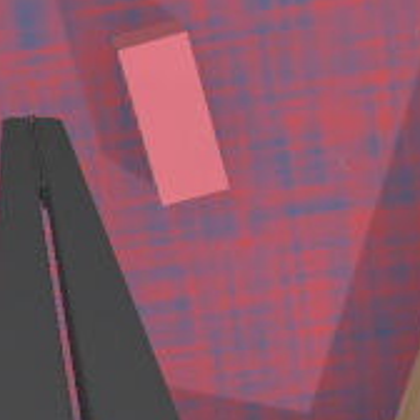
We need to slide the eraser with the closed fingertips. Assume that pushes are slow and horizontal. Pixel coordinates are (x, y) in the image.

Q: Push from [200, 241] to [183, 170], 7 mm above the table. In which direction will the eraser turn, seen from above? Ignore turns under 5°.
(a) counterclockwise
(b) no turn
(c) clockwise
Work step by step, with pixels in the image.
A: In the image, it goes mostly up.
The center of mass is at [169, 112].
The push's line passes through the center of mass.
Pushing up, through the center of mass, slides it with almost no turn.
Answer: b
